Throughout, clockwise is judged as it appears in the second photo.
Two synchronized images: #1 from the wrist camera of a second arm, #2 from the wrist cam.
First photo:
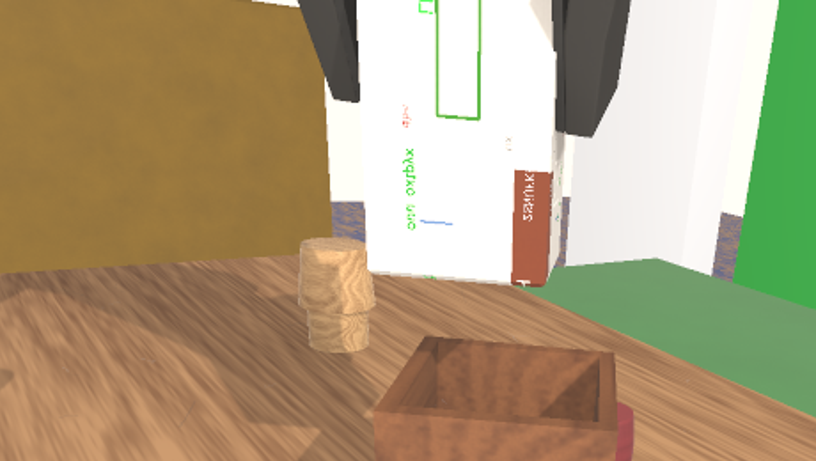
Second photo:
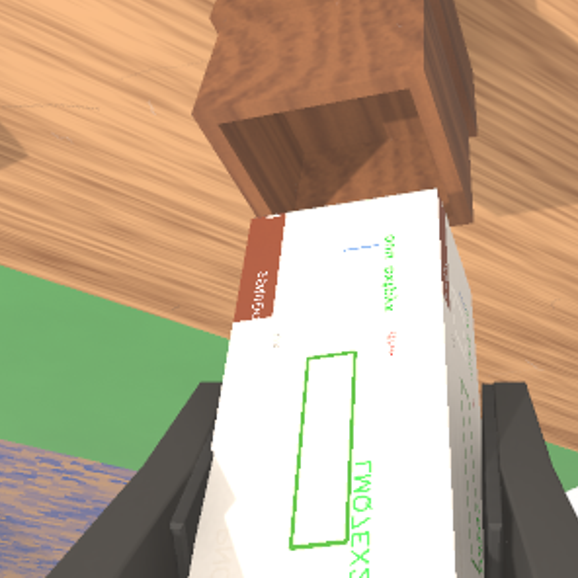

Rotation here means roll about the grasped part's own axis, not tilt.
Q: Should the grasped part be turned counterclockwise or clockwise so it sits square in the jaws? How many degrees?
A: 10° clockwise
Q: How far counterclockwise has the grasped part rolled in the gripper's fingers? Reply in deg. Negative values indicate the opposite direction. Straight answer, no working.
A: 10
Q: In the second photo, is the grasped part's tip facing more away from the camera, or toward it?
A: away
